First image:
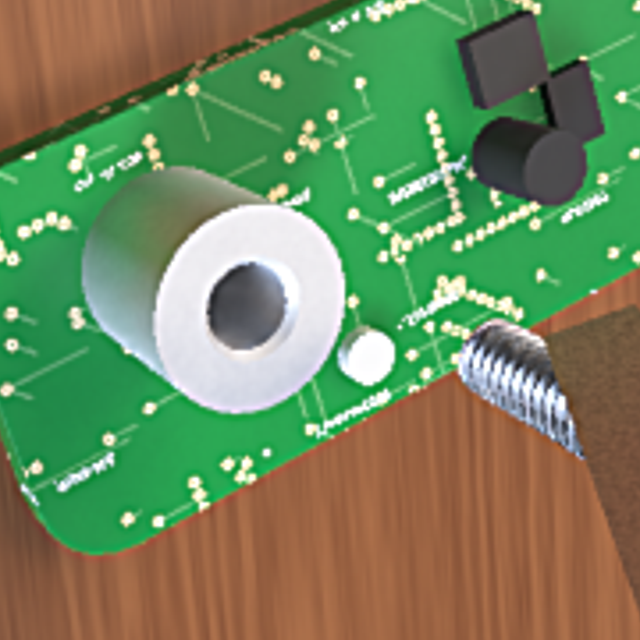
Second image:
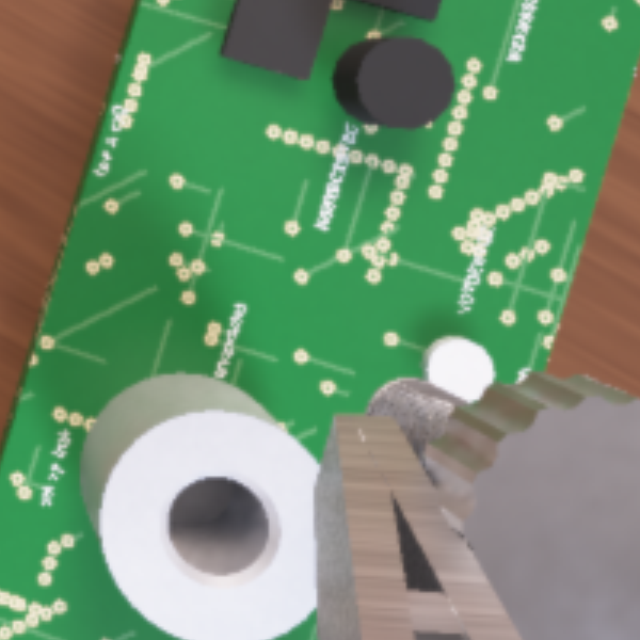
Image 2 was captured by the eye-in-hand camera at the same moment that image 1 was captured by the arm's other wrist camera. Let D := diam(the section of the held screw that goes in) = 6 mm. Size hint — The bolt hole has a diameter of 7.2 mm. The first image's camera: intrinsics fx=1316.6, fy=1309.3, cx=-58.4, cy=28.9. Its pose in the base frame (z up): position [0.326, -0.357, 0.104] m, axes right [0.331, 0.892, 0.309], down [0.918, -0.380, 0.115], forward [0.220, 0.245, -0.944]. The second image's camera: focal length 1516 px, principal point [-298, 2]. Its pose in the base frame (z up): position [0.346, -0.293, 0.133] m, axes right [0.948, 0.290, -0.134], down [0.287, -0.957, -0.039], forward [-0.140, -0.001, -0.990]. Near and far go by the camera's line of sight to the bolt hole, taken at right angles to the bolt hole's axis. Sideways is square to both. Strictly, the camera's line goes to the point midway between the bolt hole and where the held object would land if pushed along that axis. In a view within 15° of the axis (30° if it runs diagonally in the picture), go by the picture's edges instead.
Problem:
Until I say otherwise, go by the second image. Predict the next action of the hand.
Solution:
Tilt the held screw's tail end 5 deg to the left, pivoting on its tip. Shift the held screw 10 mm to the left and 10 mm toward the bottom of the picture. Then guide it straight in.
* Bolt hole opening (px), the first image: [252, 309]
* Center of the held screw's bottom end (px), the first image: [488, 354]
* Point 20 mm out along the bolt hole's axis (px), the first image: [419, 408]
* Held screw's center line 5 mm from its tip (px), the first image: [539, 383]
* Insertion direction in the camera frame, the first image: [-0.31, -0.12, 0.94]
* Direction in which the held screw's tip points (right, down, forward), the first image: [-0.35, -0.20, 0.92]
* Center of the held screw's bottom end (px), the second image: [408, 420]
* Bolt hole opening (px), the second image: [219, 528]
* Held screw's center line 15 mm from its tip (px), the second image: [523, 489]
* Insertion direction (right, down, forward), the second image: [0.13, 0.04, 0.99]
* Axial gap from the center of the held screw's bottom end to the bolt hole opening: 10 mm
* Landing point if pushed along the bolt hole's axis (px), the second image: [365, 389]
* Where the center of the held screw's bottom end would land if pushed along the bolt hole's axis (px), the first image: [406, 313]
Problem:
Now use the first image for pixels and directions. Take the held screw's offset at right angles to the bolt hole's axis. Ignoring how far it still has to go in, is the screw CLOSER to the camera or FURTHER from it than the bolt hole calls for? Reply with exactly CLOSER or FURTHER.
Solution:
FURTHER
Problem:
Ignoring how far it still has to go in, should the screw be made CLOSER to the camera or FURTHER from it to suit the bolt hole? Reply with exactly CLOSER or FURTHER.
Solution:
CLOSER
